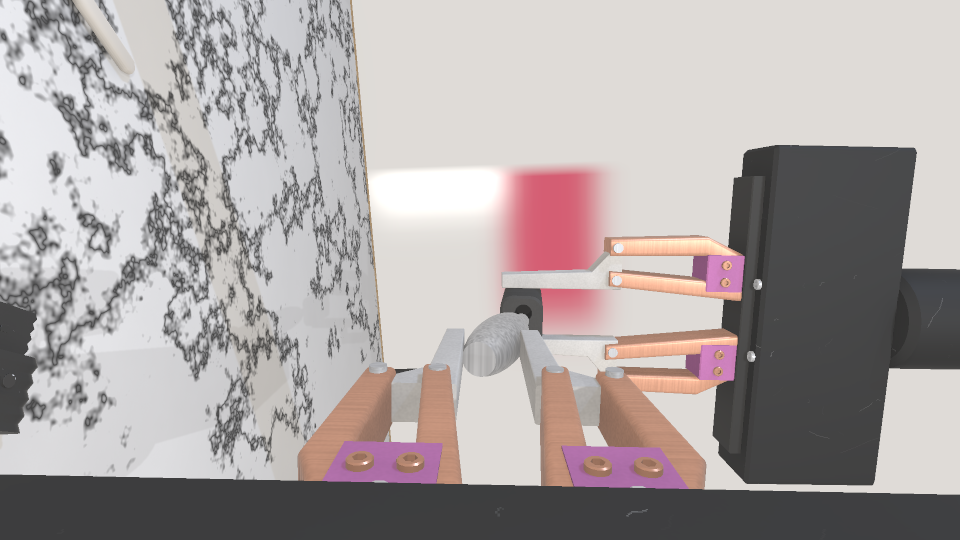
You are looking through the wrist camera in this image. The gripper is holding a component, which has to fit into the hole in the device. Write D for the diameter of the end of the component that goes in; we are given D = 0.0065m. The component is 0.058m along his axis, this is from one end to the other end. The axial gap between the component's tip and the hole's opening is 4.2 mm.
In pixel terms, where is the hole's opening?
(523, 313)

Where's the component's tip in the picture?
(521, 320)

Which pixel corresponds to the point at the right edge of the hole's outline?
(531, 313)

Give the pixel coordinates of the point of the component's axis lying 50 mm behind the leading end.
(486, 352)

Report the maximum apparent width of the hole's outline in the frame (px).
17 px

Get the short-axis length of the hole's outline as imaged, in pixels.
16 px

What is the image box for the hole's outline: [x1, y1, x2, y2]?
[515, 305, 531, 321]

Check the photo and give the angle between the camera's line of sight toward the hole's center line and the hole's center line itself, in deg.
12°

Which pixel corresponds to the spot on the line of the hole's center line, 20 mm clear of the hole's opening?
(522, 324)

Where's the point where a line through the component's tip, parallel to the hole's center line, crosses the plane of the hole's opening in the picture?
(522, 318)

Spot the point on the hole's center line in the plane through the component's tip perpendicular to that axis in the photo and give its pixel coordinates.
(523, 315)

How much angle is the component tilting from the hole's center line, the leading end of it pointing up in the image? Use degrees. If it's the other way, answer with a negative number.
0

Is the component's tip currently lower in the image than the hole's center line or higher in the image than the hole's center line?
lower

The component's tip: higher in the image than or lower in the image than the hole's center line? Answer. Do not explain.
lower

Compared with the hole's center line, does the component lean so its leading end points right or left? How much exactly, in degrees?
right, 13°

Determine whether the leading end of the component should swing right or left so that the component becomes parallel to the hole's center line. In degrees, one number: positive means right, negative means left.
-13
